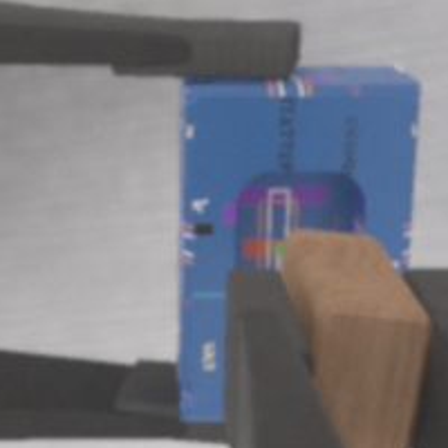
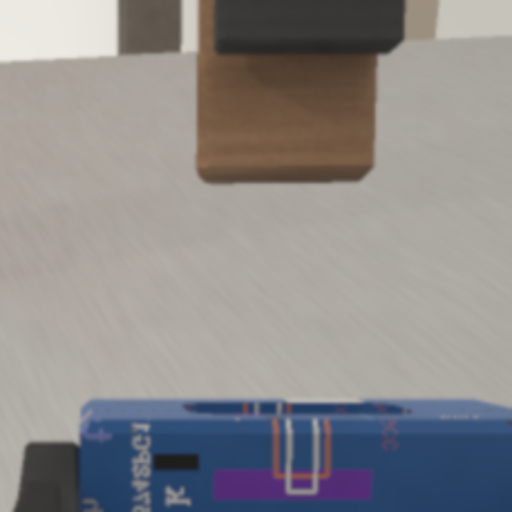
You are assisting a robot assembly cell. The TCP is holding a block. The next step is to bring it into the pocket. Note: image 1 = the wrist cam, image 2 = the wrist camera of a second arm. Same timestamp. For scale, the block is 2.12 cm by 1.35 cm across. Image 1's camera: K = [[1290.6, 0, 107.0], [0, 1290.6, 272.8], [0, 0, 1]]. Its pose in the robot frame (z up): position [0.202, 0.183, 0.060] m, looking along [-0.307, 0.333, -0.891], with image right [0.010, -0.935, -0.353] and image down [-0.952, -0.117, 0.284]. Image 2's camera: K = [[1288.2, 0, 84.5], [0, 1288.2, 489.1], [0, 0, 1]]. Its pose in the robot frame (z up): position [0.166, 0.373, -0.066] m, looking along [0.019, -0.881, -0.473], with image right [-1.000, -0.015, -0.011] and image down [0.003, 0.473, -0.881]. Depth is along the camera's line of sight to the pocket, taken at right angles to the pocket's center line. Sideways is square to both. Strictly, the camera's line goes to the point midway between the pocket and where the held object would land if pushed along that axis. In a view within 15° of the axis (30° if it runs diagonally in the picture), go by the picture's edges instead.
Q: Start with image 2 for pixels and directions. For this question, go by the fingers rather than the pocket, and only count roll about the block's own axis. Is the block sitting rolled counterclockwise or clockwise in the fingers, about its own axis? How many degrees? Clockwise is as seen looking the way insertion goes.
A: clockwise, 7 degrees
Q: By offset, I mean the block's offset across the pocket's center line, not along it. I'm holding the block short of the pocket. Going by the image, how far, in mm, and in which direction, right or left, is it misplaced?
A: 2.1 mm, left
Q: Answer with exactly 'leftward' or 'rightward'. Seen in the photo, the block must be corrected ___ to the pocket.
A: rightward
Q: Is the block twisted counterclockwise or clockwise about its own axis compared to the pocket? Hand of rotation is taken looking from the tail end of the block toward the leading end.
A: clockwise
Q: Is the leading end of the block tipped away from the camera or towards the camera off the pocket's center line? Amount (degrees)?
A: 0 degrees
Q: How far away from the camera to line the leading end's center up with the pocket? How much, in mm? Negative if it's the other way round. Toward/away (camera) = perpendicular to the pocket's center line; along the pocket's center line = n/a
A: 0.8
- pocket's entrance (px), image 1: (298, 257)
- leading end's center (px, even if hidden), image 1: (322, 304)
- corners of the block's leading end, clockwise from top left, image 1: (291, 231), (377, 241), (352, 373), (269, 364)
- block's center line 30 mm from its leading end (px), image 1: (360, 391)
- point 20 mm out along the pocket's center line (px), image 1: (316, 299)
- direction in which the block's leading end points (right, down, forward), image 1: [0.01, -0.31, 0.95]
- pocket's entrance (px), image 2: (295, 408)
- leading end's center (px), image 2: (283, 178)
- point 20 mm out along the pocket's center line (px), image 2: (298, 248)
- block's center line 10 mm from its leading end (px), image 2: (284, 95)
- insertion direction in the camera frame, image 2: [0.00, 0.99, 0.14]
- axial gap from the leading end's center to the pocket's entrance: 28.4 mm
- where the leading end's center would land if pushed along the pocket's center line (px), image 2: (278, 408)
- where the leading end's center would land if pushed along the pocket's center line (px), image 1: (295, 244)
